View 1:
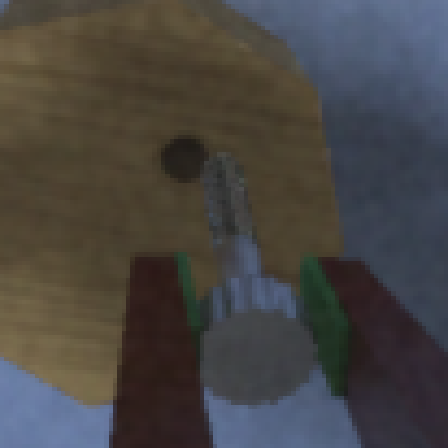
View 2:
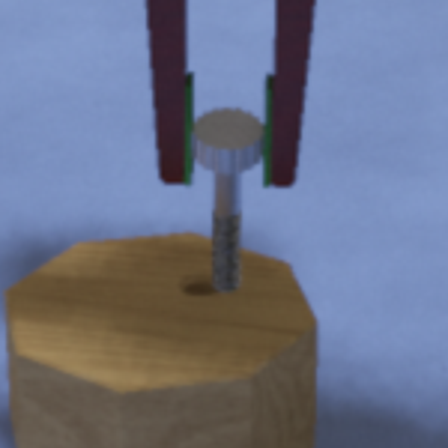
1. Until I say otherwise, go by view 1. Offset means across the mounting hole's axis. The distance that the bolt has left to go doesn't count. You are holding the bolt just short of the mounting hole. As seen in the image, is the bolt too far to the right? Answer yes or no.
Yes
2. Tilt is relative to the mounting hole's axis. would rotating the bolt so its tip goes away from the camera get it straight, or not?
yes
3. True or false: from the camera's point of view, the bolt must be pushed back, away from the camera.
False
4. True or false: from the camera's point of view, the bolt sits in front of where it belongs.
False
